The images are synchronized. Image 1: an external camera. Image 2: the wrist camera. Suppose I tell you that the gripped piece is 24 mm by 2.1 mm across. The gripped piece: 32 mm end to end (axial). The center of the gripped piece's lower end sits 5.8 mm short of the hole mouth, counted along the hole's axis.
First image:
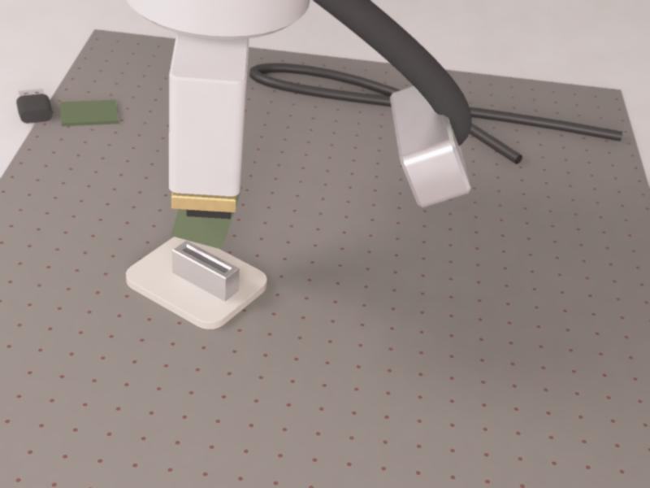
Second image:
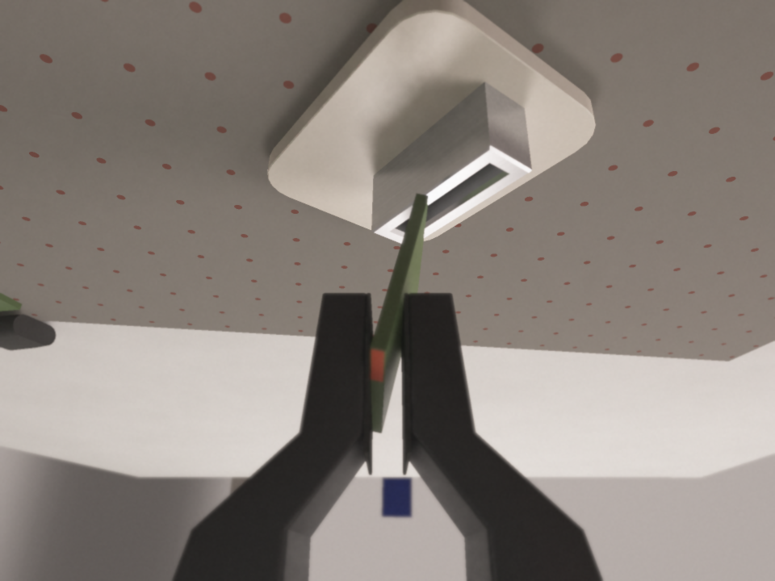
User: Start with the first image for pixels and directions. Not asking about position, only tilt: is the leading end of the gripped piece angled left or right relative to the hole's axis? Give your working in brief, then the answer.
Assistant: Leading end at (196, 241)
10 mm back along its center line: (202, 222)
If it were straight, that would be at (196, 224)
The difference has a component of 6.0 px right
At about 2.24 px/mm, that's 6.0 / 2.24 = 2.7 mm
Its back end leans asin(2.7 / 10) = 16° that way, so its leading end points left
So: left

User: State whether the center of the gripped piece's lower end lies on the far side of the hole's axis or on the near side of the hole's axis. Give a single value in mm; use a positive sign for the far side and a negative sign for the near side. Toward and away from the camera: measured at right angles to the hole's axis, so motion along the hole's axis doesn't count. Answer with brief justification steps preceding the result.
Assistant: The first image: leading end at (196, 241), hole at (205, 258)
The second image: leading end at (417, 244), hole at (444, 205)
Let g be the gap along the axis, d the offset away from the first image's camera, and s the offset to the right in the first image
s ≈ -4.1 mm
In the first image it looks 7.6 mm out along the axis: 0.78 g + 0.63 d = 7.6
In the second image it looks -5.1 mm across the axis (right is positive): -1.0 d + 0.05 s = -5.1
Solving: g = 5.8 mm, d = 4.9 mm
So: 4.9

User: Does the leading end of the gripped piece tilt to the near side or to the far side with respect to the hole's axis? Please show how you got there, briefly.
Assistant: Leading end at (196, 241)
10 mm back along its center line: (202, 222)
If it were straight, that would be at (196, 224)
The difference has a component of 2.5 px to the far side
At about 1.34 px/mm, that's 2.5 / 1.34 = 1.9 mm
Its back end leans asin(1.9 / 10) = 11° that way, so its leading end points to the near side
So: near side

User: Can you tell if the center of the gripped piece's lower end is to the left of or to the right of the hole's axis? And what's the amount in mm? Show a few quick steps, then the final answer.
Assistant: Leading end at (196, 241), hole at (205, 258)
Gap along the axis ≈ 5.8 mm
Pushed straight in, it lands at (196, 251)
Its miss has a component of 9.0 px left
Scale that way ≈ 2.21 px/mm
Offset = 9.0 / 2.21 = 4.1 mm
So: left, 4.1 mm

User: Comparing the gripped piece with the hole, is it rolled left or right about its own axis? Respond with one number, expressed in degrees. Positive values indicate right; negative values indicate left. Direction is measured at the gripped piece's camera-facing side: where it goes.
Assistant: 37

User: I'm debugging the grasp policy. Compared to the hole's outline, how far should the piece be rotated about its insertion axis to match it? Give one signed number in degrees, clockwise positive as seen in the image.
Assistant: 37°
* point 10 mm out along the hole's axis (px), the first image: (205, 241)
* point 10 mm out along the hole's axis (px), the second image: (446, 253)
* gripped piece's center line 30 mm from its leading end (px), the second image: (379, 384)
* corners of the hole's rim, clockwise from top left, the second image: (394, 231), (489, 166), (504, 174), (407, 236)
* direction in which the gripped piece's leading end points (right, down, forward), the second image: [0.22, -0.74, 0.64]
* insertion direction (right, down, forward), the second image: [0.02, -0.90, 0.43]
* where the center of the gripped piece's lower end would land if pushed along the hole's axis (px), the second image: (417, 218)

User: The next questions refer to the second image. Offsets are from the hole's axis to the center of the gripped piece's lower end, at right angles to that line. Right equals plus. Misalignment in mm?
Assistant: -5.0 mm

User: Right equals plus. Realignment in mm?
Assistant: 5.0 mm
